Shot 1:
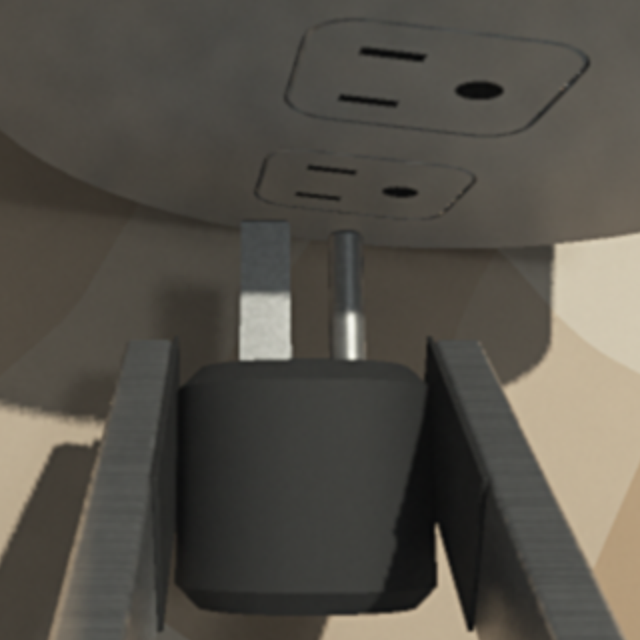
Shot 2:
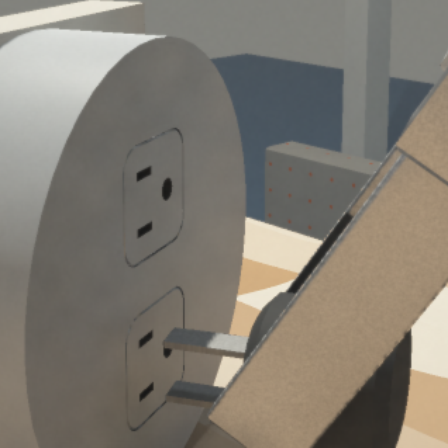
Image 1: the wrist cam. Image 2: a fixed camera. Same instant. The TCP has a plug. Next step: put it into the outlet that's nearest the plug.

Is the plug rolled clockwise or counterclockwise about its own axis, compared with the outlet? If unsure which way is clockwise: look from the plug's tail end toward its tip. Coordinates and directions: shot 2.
counterclockwise
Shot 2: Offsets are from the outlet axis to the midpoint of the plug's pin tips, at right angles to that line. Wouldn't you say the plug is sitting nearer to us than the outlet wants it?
Yes
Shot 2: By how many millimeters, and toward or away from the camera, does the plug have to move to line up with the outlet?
10.5 mm away from the camera.
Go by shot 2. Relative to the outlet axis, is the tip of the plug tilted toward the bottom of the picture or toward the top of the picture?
down
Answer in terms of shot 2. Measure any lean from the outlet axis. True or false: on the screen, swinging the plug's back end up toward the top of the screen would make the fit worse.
True
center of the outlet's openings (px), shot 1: x=360, y=187
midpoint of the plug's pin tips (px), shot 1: x=302, y=233
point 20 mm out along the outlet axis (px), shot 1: x=350, y=324
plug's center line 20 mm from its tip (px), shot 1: x=303, y=380
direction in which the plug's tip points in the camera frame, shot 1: [0.00, -0.98, 0.21]
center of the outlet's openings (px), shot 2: x=156, y=356
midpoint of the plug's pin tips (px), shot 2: x=177, y=352
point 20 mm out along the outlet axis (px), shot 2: x=237, y=371
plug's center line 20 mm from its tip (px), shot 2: x=266, y=365
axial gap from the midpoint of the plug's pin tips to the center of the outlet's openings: 9.4 mm
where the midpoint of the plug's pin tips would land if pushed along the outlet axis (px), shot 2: x=138, y=345
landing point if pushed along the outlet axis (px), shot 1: x=307, y=167
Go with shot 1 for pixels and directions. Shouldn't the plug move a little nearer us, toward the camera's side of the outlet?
No
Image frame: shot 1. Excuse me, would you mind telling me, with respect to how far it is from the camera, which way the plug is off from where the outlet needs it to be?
Too near the camera
